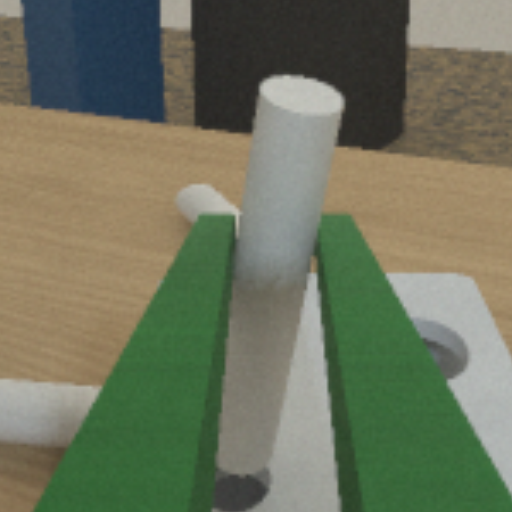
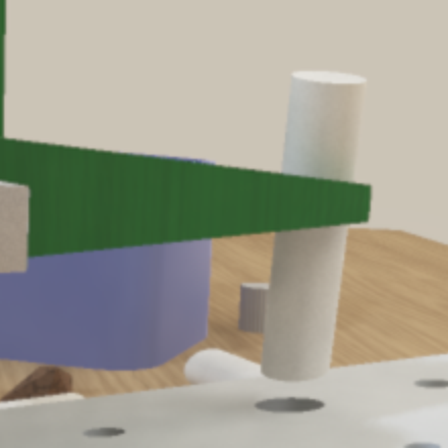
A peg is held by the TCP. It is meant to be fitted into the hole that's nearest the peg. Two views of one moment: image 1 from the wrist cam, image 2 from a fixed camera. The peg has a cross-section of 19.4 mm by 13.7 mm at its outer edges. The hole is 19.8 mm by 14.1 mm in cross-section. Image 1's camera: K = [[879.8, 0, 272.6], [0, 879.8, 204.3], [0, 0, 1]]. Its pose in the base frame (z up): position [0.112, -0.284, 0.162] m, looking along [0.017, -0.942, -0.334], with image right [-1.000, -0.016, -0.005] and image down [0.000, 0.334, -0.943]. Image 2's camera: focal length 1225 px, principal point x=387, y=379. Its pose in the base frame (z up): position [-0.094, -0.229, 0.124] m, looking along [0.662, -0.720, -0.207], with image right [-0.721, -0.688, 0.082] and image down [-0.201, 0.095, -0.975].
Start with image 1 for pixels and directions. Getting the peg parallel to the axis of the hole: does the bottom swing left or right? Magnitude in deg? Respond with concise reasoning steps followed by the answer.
Bottom at x=239, y=440
50 mm back along its center line: x=281, y=210
If it were straight, that would be at x=234, y=197
The difference has a component of 45.2 px right
At about 5.78 px/mm, that's 45.2 / 5.78 = 7.8 mm
Its tail end leans asin(7.8 / 50) = 9° that way, so its bottom points left
Answer: Right, 9 degrees

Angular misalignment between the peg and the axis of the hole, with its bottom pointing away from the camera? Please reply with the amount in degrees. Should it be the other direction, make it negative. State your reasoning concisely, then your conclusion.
If it were straight, the peg would be seen about 56° from end-on
It's seen about 50° from end-on
Its tail end leans 56 - 50 = 6° towards the camera, so its bottom points away from the camera
Answer: +6

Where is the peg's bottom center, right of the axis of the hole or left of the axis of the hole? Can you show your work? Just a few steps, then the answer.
Bottom at x=239, y=440, hole at x=235, y=480
Gap along the axis ≈ 9.2 mm
Pushed straight in, it lands at x=240, y=480
Its miss has a component of 5.1 px right
Scale that way ≈ 5.06 px/mm
Offset = 5.1 / 5.06 = 1.0 mm
Answer: Right

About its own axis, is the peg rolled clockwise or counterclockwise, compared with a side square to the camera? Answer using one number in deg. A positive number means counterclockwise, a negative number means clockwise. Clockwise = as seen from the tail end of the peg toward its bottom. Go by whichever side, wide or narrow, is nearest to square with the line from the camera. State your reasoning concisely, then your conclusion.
Across its bottom, its midline runs from x=205, y=435 to x=274, y=444
Square to the camera, that would run from x=205, y=434 to x=274, y=446
So it's rolled about 4° counterclockwise
Answer: +4

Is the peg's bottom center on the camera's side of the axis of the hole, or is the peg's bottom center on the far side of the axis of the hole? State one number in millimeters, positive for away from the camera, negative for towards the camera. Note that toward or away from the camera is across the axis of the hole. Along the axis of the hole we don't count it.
-0.1

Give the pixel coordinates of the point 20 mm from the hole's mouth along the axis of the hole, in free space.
x=233, y=392

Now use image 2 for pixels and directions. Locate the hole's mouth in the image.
x=290, y=404

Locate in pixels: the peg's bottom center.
x=295, y=369

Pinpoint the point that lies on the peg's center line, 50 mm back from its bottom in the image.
x=318, y=169

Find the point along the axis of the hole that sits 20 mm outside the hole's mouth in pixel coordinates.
x=295, y=325

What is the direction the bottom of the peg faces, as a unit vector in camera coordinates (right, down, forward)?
[-0.14, 0.92, 0.38]

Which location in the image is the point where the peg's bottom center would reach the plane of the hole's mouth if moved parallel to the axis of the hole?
x=292, y=405

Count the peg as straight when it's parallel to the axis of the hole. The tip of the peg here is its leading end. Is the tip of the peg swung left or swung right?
It's swung left.

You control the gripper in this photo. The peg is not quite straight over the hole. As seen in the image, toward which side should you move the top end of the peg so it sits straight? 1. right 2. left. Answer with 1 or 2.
2
